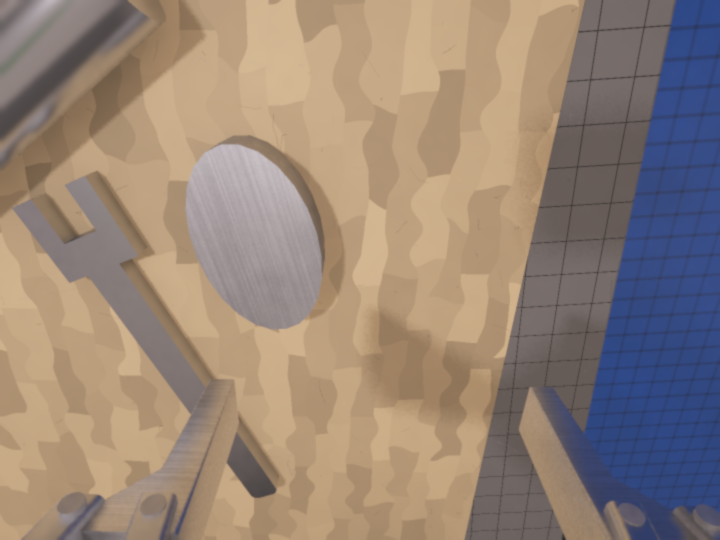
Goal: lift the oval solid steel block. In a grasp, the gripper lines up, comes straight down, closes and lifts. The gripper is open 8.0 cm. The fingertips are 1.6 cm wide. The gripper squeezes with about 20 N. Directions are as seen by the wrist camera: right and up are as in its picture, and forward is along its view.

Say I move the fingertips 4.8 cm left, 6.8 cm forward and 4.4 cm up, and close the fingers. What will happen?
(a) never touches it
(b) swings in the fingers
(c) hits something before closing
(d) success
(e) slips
d

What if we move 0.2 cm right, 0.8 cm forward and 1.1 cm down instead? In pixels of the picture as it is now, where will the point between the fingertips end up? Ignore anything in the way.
[386, 435]

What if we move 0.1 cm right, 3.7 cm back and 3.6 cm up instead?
[397, 277]

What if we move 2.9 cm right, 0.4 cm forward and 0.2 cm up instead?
[481, 393]

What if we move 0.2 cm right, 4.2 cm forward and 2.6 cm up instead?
[382, 301]

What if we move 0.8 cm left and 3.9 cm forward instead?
[355, 373]

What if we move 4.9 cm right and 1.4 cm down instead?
[557, 456]

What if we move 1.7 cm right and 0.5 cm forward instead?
[438, 400]

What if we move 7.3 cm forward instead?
[373, 355]
